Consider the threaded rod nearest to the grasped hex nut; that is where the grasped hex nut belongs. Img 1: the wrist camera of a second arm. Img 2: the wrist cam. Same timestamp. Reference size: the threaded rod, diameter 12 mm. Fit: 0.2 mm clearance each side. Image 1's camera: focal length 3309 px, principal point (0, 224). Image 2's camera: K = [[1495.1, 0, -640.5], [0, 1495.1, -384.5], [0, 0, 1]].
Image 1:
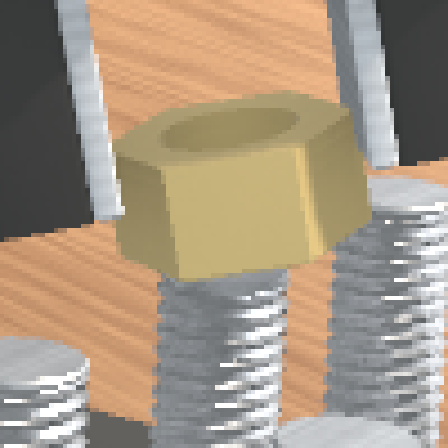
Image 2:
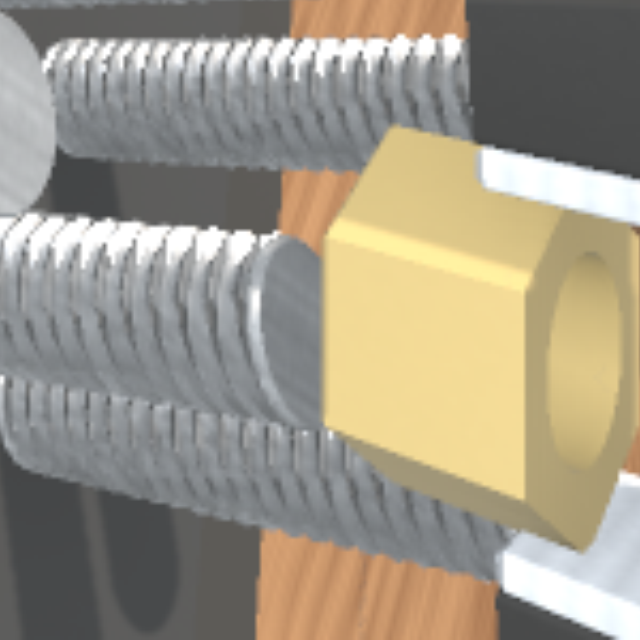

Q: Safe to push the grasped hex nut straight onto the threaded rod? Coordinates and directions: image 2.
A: No. Tilt the grasped hex nut's tail end 11.4° toward the top of the picture and 4.1° toward the viewer, pivoting on its leading end. Shift the grasped hex nut 3 mm toward the bottom of the picture and 3 mm toward the viewer. Then guide it straight on.
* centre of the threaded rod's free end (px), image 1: (224, 267)
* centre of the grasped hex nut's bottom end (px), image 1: (246, 240)
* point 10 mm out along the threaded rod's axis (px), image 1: (230, 158)
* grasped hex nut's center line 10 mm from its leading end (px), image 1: (228, 130)
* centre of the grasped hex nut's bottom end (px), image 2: (387, 300)
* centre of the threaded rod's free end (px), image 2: (305, 332)
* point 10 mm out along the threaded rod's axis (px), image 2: (484, 356)
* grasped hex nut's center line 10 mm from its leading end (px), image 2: (581, 359)
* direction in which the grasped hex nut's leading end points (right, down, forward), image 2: [-0.57, 0.03, 0.82]
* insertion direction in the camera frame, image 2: [-0.55, 0.24, 0.80]
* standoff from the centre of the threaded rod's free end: 4 mm
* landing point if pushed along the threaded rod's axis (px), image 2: (326, 293)
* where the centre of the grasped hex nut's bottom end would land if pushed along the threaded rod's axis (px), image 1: (244, 280)
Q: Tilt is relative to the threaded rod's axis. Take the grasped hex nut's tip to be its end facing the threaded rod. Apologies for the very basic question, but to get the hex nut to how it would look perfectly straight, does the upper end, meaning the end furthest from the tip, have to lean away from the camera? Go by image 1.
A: Yes
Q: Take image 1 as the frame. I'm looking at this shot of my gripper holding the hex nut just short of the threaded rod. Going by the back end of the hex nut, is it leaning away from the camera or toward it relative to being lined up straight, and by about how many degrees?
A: Toward the camera, 1.6°
